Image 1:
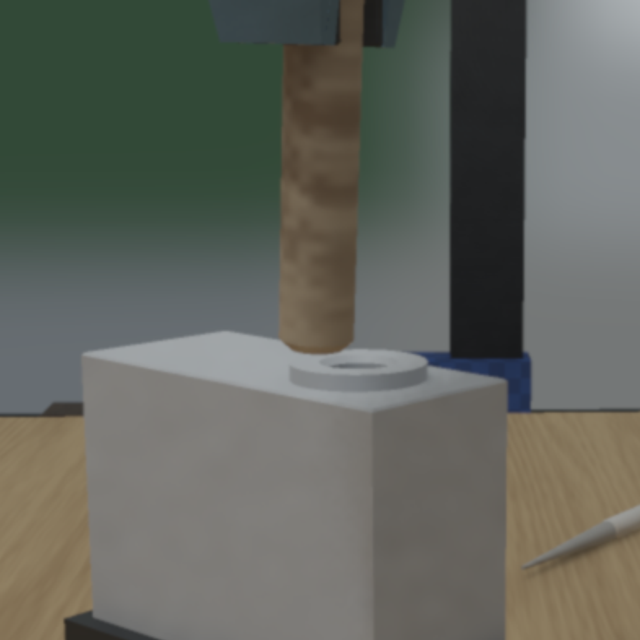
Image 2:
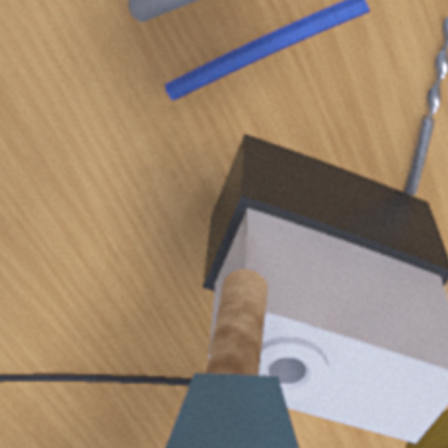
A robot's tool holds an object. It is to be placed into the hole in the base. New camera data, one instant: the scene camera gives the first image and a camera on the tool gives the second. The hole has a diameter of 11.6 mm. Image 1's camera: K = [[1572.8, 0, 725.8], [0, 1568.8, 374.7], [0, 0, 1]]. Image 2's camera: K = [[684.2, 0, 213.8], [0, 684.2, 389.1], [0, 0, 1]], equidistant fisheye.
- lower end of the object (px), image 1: (316, 348)
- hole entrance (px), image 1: (358, 361)
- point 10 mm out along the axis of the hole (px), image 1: (358, 308)
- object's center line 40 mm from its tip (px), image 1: (322, 89)
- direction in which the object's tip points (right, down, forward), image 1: [-0.09, 0.97, 0.25]
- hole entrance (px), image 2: (287, 373)
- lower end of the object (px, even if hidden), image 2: (245, 284)
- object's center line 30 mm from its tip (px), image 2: (234, 362)
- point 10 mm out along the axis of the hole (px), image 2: (288, 398)
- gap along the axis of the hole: 10.4 mm
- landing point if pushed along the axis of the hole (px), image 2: (246, 260)
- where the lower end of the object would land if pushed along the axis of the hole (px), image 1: (317, 413)
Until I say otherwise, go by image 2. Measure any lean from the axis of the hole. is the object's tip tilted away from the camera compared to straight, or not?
yes
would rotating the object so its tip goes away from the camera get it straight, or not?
no
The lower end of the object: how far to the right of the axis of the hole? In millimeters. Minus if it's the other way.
-11.4
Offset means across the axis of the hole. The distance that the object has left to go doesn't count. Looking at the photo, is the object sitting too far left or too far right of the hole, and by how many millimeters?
Too far left, 11.4 mm
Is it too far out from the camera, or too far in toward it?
Too far in toward the camera, 42.0 mm.
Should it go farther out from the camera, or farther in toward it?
Farther out from the camera, 42.0 mm.
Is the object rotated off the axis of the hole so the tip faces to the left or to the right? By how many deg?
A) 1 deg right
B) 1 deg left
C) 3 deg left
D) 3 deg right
D
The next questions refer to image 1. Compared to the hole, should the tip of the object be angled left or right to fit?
Right.
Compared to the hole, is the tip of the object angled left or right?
Left.
